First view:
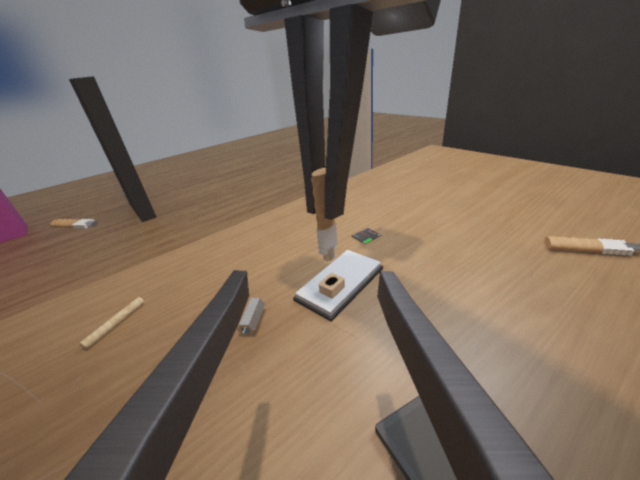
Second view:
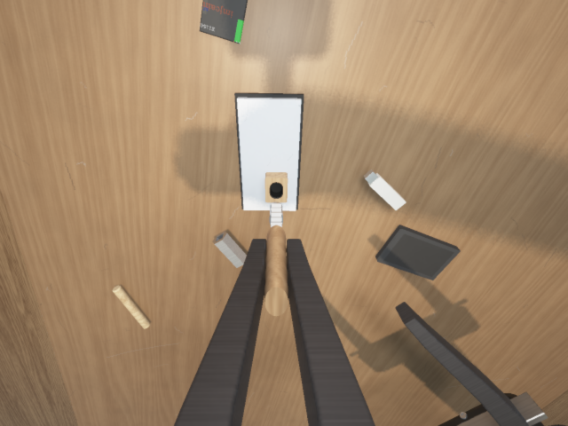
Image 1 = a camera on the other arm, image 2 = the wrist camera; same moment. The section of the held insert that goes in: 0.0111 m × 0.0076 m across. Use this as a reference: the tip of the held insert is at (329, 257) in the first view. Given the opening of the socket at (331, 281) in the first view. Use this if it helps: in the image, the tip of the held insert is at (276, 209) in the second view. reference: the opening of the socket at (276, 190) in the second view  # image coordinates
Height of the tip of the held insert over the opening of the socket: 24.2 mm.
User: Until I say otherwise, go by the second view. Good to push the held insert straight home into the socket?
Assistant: Yes. It's lined up and straight, so guide it straight in.
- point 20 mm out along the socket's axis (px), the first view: (329, 261)
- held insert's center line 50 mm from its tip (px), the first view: (324, 200)
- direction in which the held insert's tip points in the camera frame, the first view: [0.09, 0.83, 0.55]
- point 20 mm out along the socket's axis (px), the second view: (276, 205)
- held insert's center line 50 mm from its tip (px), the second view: (276, 266)
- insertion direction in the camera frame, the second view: [-0.02, -0.52, 0.85]
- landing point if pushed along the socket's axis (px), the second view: (276, 190)
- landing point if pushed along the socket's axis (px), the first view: (331, 281)
